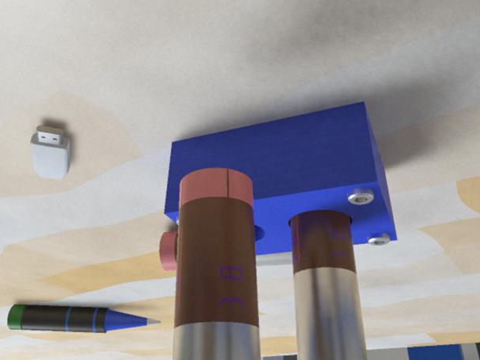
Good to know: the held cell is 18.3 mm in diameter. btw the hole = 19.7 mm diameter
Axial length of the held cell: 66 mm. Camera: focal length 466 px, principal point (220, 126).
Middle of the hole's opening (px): (235, 233)
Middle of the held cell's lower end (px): (216, 183)
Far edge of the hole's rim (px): (235, 243)
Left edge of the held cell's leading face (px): (180, 183)
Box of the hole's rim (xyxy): [206, 221, 265, 243]
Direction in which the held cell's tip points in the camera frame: [-0.01, -0.84, 0.55]
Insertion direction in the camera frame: [0.04, -0.83, 0.56]
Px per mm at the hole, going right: 3.0
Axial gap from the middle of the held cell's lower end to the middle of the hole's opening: 3.5 mm
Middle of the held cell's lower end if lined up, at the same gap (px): (235, 243)
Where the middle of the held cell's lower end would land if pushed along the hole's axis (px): (216, 171)
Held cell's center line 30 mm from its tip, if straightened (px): (210, 306)
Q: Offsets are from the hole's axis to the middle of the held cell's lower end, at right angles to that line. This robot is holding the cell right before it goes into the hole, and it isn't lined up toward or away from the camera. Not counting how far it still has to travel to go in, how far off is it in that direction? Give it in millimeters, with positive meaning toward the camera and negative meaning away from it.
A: +42.4 mm
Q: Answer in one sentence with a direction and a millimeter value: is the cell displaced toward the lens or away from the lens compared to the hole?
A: It is displaced 42.4 mm toward the lens.
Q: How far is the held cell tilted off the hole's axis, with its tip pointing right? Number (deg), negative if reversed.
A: -2.5
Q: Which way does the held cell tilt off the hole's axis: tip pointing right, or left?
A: Left
